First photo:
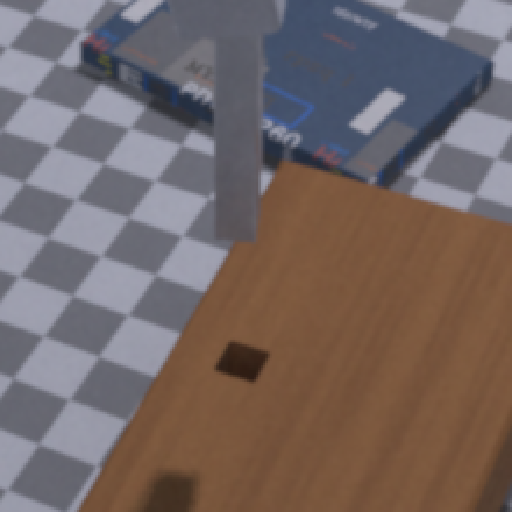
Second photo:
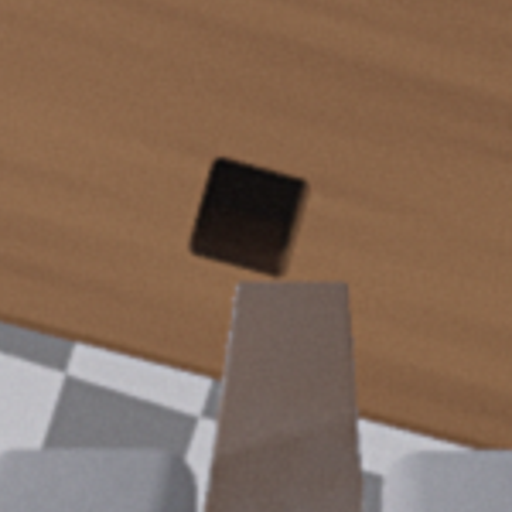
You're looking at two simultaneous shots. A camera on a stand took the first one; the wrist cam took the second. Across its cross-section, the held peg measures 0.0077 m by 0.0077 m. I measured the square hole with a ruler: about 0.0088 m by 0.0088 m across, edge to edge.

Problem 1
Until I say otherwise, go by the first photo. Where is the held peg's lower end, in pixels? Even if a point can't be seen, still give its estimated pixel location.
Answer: (237, 226)
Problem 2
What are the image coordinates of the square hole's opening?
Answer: (242, 361)
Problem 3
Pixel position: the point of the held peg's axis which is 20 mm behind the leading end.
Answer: (238, 145)
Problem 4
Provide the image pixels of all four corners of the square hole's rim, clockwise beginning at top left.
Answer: (229, 339), (271, 352), (254, 383), (212, 370)
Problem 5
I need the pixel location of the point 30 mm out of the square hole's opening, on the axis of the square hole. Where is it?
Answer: (244, 253)
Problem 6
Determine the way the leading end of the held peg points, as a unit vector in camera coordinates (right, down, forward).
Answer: [0.03, 0.70, 0.71]
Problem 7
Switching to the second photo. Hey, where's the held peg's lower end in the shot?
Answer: (292, 337)
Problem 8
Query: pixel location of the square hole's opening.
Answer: (249, 217)
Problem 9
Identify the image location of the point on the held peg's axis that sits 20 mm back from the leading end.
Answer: (289, 412)
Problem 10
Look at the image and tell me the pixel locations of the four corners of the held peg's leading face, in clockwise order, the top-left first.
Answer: (236, 281), (349, 281), (348, 393), (235, 393)
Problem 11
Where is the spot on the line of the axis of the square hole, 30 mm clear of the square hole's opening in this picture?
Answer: (239, 290)
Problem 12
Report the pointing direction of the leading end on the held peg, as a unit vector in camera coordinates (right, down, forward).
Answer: [-0.04, -0.05, 1.00]
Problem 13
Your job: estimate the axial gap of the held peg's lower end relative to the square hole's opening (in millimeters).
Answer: 40.9
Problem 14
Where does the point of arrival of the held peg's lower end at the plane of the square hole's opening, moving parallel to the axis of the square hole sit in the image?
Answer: (296, 228)
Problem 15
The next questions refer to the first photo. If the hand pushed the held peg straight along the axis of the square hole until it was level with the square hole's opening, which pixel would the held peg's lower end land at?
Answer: (234, 375)
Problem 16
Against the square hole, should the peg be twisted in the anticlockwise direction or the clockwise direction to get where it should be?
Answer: clockwise
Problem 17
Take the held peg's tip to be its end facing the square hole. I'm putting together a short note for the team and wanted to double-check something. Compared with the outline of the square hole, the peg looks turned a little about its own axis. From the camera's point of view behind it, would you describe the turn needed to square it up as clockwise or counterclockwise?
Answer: Clockwise
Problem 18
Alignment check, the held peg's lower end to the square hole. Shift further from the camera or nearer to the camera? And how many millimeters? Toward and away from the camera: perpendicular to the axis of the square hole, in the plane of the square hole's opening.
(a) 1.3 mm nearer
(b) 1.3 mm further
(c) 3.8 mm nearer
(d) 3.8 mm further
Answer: d
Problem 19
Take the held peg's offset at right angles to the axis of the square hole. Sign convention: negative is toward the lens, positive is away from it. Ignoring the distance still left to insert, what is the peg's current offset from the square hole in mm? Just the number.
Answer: -3.8
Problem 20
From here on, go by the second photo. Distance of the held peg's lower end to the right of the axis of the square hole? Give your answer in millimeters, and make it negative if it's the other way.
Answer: 3.9
